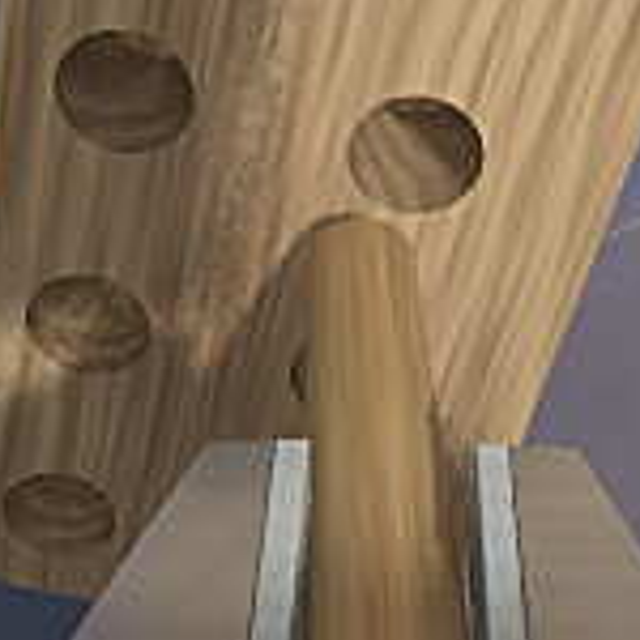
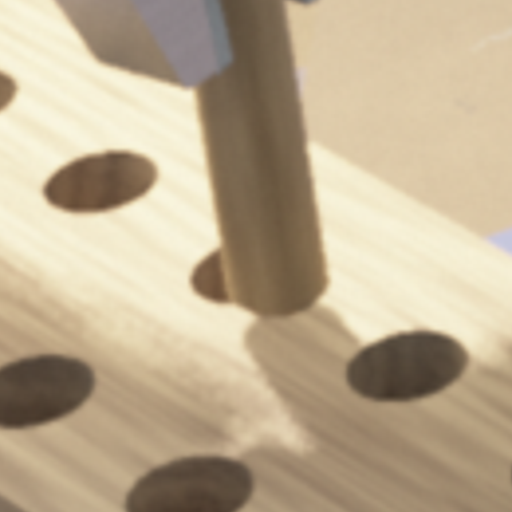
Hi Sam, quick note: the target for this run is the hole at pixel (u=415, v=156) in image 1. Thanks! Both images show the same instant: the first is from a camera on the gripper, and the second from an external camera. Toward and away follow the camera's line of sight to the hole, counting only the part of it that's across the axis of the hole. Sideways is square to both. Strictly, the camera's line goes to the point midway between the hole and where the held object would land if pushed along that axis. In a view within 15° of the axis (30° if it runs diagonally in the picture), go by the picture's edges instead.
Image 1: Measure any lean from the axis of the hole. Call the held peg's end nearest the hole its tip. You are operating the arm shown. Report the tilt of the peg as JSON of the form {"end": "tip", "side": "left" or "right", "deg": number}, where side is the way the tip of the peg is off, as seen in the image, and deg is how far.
{"end": "tip", "side": "left", "deg": 4}
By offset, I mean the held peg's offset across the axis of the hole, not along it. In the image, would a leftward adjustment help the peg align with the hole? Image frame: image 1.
No
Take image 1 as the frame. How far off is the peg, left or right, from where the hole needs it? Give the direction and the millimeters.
4.6 mm left
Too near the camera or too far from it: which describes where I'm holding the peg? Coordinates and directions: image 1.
Too far from it.
